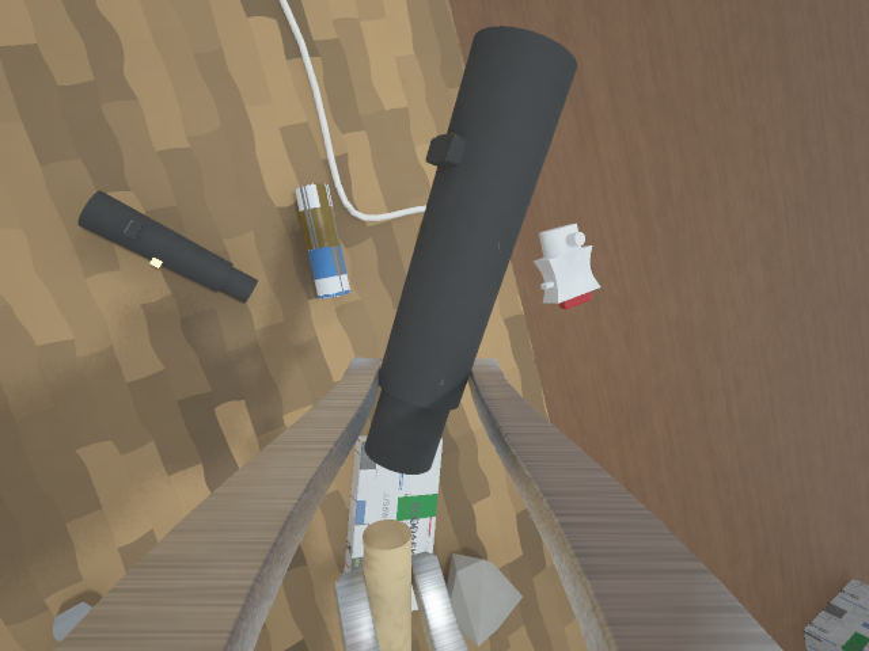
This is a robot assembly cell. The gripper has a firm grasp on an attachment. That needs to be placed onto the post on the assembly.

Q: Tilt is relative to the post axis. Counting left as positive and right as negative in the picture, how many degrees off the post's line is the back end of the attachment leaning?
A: -17°
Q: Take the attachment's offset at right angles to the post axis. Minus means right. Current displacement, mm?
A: -3 mm
